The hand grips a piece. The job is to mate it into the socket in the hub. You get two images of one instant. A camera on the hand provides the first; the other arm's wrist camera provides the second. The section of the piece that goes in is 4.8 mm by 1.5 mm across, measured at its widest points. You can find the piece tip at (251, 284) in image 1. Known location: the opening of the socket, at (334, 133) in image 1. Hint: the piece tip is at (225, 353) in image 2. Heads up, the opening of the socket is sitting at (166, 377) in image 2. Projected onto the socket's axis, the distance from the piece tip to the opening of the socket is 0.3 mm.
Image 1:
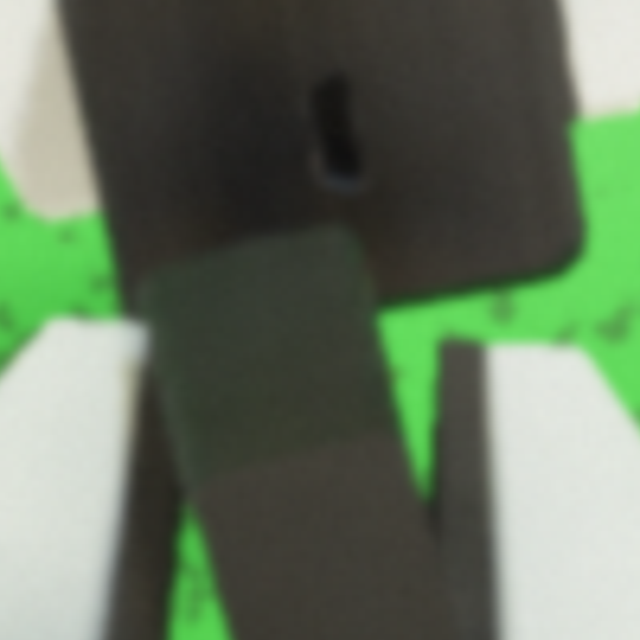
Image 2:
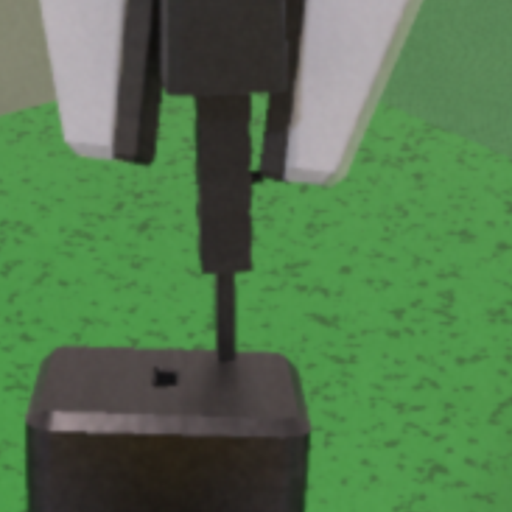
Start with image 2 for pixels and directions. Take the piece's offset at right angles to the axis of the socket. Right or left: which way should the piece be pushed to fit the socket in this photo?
It should be pushed to the left.
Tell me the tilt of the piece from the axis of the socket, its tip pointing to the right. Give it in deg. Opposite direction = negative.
3
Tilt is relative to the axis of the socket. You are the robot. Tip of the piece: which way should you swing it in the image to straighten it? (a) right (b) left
b
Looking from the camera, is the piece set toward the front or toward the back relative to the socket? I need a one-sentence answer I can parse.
It is set toward the back.
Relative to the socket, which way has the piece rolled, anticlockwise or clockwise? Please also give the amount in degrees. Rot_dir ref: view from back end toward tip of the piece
Anticlockwise, 3 degrees
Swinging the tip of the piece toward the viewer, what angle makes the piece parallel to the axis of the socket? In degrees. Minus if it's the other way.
3
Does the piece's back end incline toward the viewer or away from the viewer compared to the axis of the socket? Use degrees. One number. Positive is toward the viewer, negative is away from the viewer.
3
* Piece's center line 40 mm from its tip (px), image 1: (316, 536)
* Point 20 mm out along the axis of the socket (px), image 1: (349, 252)
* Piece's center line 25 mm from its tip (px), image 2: (220, 36)
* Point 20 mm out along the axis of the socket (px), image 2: (172, 116)
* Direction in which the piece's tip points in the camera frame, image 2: [0.03, 0.87, 0.50]
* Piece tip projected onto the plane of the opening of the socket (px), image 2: (225, 356)
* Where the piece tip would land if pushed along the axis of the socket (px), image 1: (251, 282)
